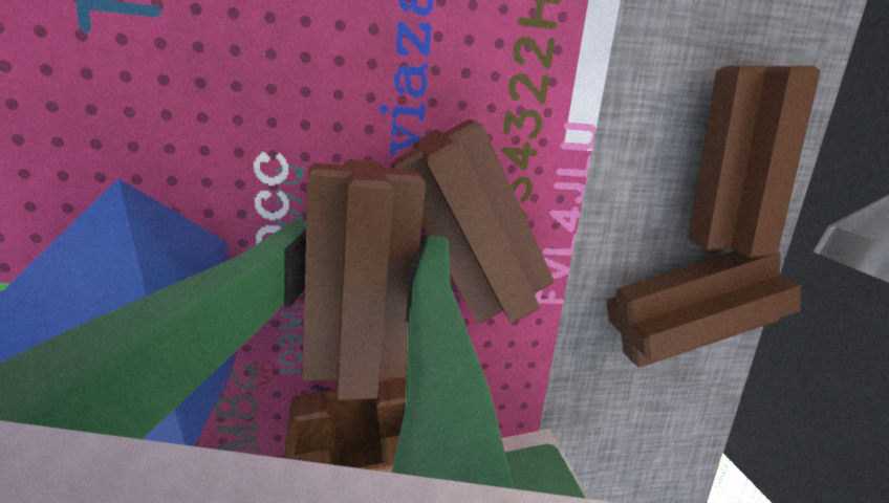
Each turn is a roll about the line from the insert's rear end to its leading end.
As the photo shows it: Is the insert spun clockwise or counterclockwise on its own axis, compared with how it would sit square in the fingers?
Counterclockwise

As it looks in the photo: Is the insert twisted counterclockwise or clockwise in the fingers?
Counterclockwise
